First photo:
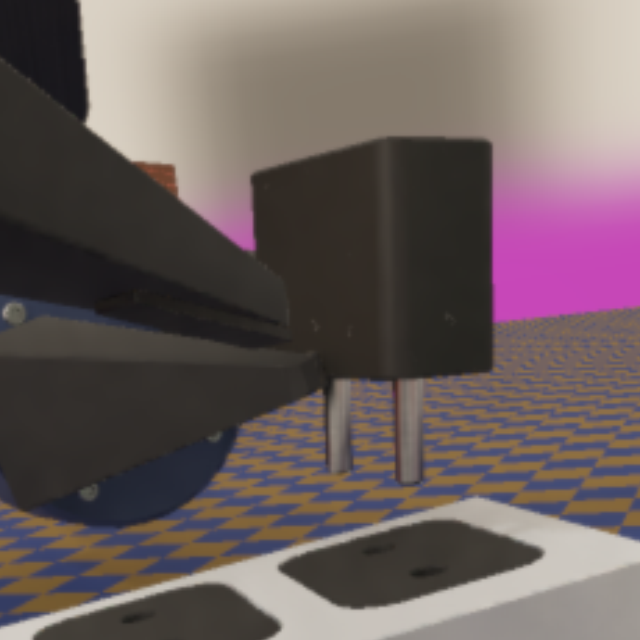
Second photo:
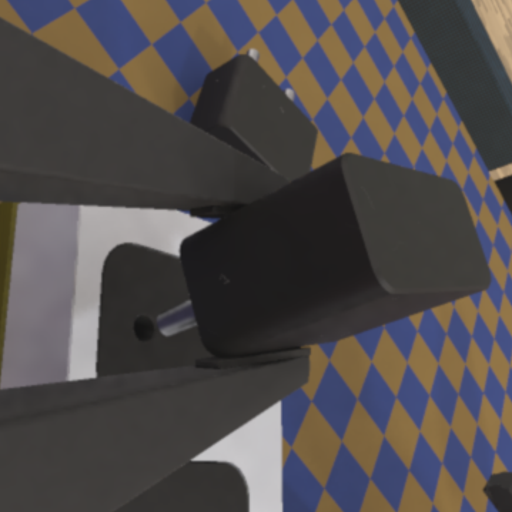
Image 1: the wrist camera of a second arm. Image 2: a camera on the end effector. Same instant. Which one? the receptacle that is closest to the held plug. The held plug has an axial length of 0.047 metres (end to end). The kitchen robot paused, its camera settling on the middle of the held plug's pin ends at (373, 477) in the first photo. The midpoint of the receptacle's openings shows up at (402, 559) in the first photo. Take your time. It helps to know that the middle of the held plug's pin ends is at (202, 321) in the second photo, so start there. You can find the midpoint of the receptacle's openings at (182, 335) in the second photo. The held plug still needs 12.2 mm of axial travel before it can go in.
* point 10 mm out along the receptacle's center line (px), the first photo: (391, 496)
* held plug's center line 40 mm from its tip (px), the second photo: (386, 244)
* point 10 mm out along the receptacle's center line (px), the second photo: (218, 328)
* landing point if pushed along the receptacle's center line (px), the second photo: (158, 330)
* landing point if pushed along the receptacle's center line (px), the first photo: (386, 552)
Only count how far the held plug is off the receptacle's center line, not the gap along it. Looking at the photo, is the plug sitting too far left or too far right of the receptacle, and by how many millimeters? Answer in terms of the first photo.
Too far left, 2 mm
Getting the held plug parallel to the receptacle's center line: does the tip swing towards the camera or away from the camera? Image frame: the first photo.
away
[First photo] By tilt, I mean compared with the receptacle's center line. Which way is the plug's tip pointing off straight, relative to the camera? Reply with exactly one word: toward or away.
toward
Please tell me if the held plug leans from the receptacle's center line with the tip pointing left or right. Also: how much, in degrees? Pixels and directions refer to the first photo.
left, 8.3°
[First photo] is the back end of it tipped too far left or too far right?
right
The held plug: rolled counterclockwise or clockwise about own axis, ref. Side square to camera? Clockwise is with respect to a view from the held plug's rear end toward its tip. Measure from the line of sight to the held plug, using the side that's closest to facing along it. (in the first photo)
counterclockwise
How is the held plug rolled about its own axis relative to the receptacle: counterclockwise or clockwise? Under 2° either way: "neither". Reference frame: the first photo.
counterclockwise
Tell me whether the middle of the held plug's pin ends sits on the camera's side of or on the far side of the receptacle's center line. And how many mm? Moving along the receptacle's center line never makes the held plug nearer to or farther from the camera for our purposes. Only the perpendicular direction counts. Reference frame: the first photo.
far side, 6 mm
